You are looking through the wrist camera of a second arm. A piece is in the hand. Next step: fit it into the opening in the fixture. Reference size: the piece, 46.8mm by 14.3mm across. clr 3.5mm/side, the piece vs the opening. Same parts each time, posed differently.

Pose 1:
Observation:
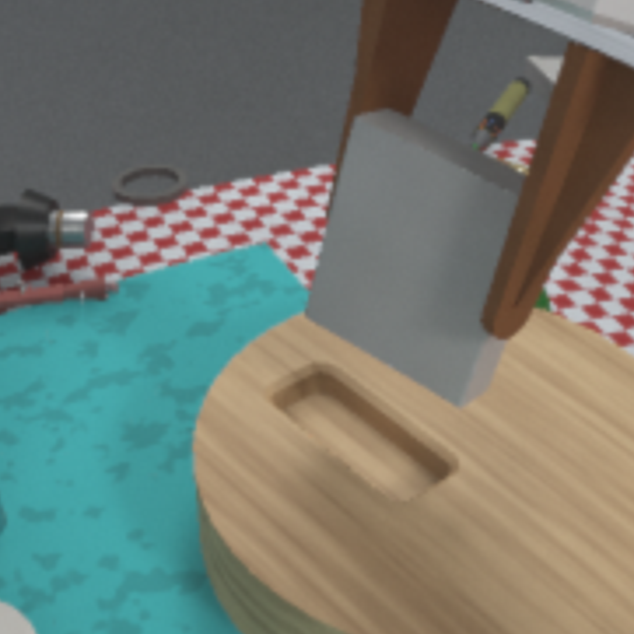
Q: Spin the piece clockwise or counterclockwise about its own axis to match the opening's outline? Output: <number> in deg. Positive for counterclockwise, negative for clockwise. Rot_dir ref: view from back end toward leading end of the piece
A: -11.8

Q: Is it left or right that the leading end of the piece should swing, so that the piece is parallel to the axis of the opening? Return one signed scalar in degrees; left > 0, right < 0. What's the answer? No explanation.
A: -9.6

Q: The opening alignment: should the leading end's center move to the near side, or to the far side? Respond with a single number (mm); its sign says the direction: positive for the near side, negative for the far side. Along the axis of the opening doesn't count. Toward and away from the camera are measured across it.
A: -6

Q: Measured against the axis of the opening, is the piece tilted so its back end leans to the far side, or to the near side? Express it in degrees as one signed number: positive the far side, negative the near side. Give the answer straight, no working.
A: 5.6
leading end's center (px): [395, 351]
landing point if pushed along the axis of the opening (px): [385, 443]

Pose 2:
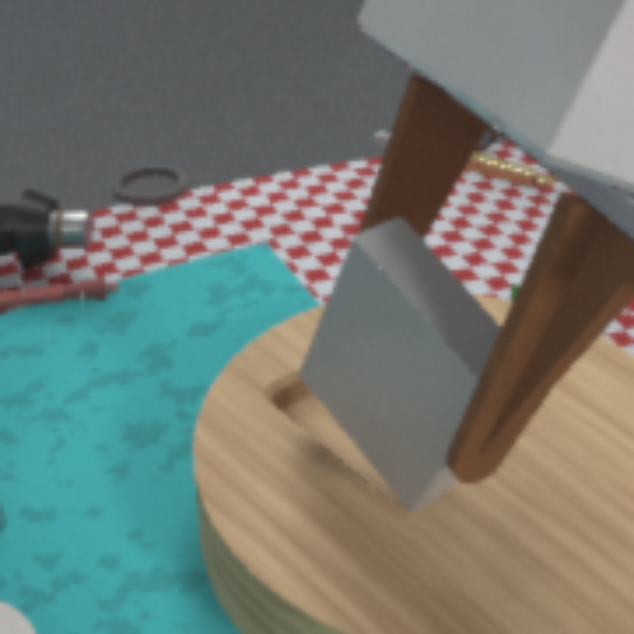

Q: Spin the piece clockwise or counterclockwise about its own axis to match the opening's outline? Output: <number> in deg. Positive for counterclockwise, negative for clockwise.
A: 0.1

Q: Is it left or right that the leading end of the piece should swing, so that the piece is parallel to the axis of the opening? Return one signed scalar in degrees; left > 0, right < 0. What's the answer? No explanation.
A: -13.1

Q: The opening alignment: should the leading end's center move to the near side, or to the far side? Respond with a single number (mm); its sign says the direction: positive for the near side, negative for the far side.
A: -11

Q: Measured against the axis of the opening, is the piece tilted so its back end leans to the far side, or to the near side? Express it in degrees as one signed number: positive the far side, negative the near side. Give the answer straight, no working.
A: -15.4
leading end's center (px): [374, 429]
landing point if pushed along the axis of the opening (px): [371, 456]

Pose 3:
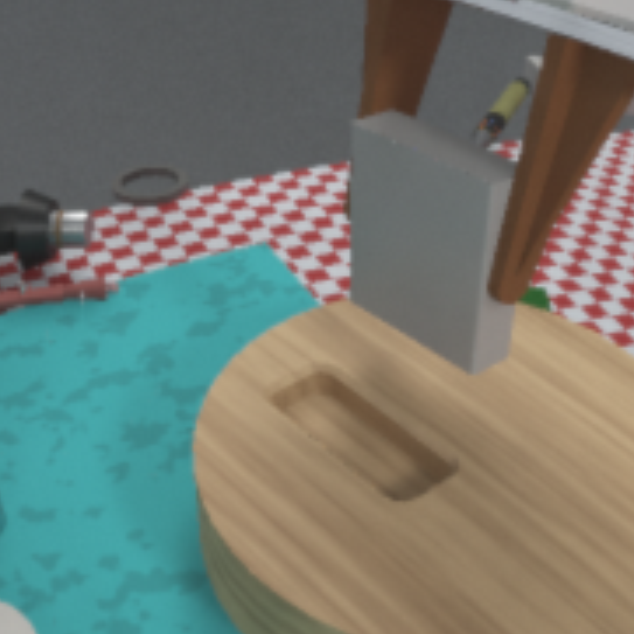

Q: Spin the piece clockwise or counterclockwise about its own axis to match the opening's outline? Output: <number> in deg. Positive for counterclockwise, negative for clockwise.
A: 0.0

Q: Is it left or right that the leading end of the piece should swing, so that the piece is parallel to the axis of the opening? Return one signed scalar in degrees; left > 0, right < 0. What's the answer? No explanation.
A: 2.7

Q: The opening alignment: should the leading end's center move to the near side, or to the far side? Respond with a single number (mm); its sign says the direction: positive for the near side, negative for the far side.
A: 19

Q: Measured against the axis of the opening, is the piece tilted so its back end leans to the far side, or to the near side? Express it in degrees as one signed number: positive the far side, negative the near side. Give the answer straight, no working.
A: 2.4
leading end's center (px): [426, 327]
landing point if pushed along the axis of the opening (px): [418, 388]
